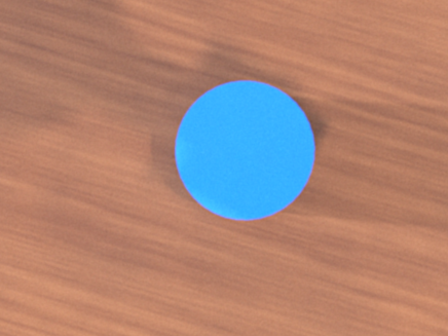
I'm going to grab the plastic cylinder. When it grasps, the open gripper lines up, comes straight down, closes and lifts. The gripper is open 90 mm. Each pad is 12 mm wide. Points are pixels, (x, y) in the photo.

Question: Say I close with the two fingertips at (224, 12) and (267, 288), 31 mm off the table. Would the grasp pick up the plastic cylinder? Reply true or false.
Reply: true
